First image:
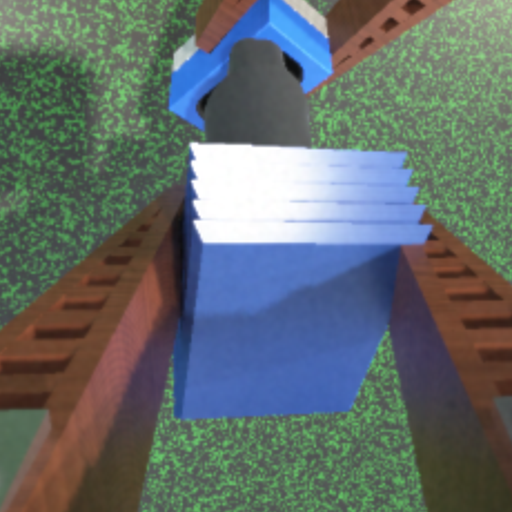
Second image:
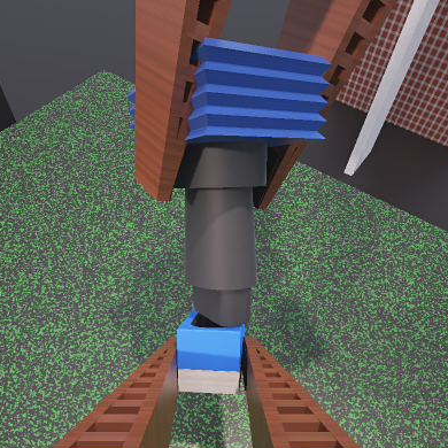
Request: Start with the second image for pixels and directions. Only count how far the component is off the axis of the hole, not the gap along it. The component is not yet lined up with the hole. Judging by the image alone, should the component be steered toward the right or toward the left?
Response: Toward the left
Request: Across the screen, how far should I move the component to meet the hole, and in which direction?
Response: 2.3 mm to the left
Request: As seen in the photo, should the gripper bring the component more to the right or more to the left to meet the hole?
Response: It should bring it more to the left.
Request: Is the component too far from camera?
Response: No
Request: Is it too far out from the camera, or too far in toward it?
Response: Too far in toward the camera, 3.6 mm.
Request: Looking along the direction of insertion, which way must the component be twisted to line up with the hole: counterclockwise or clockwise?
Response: clockwise
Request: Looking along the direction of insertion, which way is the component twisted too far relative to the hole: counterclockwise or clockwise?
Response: counterclockwise
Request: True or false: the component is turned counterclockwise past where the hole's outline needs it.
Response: True
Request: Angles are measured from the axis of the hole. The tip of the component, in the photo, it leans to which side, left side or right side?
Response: right
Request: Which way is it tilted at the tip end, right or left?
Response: right
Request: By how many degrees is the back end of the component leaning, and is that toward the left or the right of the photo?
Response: 2°, toward the left.
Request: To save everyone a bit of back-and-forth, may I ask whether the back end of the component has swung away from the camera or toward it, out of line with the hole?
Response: Toward
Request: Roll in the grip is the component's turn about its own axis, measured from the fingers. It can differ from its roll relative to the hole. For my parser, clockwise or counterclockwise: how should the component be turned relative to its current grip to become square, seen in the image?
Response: counterclockwise
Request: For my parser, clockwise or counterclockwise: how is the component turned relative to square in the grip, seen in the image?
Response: clockwise
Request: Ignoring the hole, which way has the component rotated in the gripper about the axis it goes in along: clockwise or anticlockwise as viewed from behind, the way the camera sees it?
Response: clockwise
